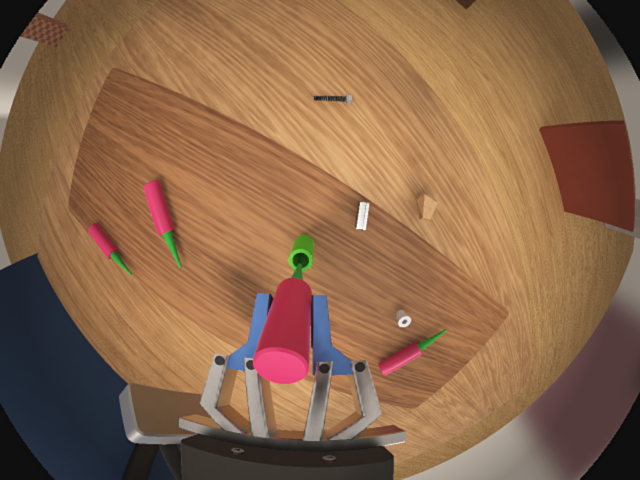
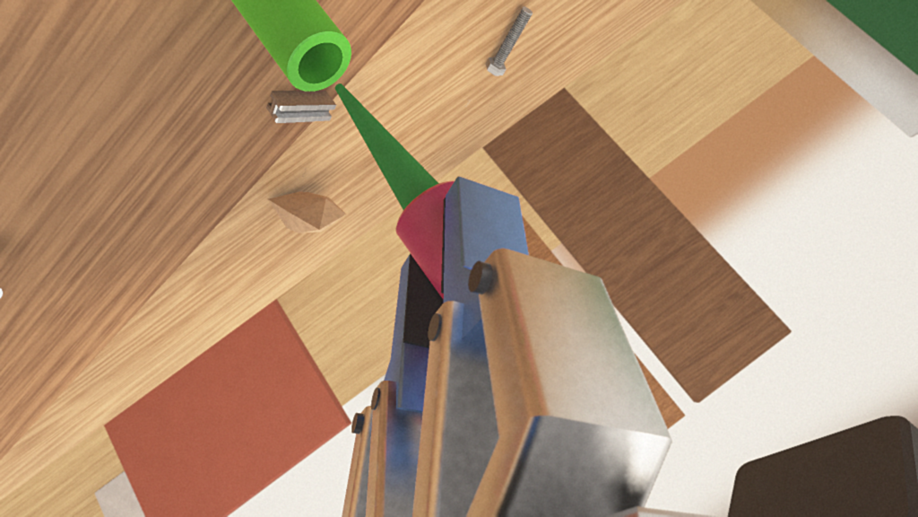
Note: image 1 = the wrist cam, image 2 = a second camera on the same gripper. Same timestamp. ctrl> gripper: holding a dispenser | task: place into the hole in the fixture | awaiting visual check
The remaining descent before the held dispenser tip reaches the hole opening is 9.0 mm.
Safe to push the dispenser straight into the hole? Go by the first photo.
Yes. It's lined up and straight, so slide it straight in.
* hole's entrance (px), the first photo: (300, 260)
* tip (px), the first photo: (299, 264)
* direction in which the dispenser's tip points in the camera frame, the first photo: [0.00, -0.25, 0.97]
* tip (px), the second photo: (338, 86)
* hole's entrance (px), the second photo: (320, 63)
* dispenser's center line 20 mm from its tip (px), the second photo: (379, 141)
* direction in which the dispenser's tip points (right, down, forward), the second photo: [-0.58, -0.77, 0.27]
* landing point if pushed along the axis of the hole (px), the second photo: (321, 63)
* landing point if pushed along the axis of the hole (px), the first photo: (300, 260)
